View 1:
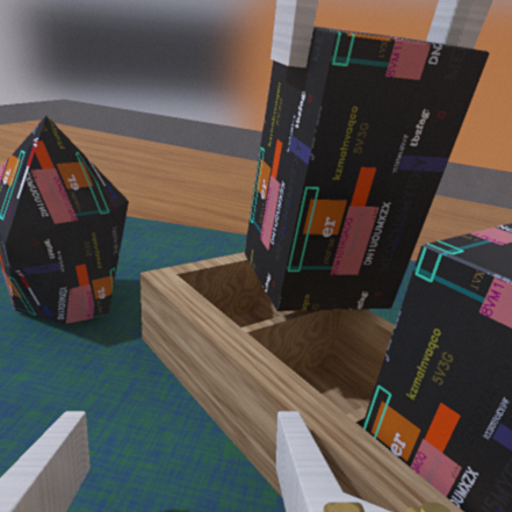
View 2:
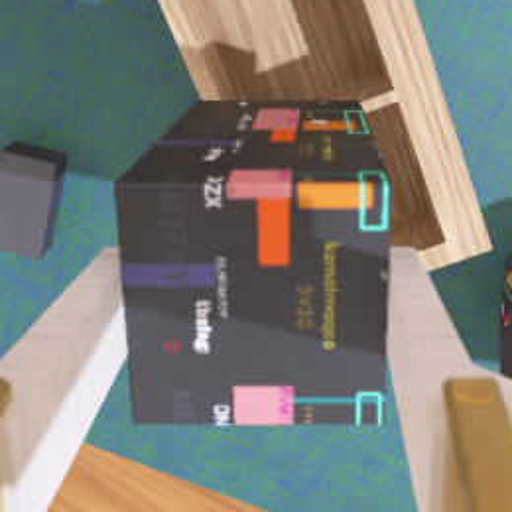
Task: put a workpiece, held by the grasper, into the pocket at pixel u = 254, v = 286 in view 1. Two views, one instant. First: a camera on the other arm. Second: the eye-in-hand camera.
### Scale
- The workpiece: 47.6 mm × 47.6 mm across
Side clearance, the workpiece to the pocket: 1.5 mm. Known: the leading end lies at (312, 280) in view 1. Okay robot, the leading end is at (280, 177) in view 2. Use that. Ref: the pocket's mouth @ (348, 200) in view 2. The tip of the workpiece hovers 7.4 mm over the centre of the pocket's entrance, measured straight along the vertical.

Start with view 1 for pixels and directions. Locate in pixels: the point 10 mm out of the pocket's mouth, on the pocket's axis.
(257, 265)
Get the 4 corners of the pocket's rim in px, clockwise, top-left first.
(175, 274), (265, 255), (337, 299), (240, 327)
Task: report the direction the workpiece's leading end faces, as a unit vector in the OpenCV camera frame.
[-0.11, 0.80, 0.59]
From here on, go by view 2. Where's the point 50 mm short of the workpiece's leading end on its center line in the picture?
(268, 238)
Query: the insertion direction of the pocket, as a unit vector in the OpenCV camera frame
[-0.03, -0.30, 0.95]
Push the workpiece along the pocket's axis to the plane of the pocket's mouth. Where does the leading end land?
(280, 170)
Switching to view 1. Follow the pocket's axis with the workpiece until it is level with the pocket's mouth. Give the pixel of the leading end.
(309, 295)
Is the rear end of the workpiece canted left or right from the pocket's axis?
Right
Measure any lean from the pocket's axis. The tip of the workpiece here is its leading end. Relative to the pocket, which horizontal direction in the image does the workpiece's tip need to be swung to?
Right
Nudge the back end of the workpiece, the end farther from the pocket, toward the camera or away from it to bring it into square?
Away from it
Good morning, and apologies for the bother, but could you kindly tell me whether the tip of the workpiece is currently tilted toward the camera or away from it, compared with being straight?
Away
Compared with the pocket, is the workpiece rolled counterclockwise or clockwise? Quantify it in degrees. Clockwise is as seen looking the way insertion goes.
Clockwise, 20 deg
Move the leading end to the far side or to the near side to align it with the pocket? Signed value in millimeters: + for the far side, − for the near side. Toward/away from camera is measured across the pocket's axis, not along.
1.3
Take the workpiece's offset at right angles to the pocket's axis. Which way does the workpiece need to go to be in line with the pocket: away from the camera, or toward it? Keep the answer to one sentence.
It needs to go away from the camera.
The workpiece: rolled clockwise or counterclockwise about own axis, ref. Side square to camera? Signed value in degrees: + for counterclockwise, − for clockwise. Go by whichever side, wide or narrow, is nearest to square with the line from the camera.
28
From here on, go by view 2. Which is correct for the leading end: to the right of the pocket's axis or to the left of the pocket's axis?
Left
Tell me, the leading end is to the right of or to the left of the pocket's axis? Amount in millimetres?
Left, 20.6 mm
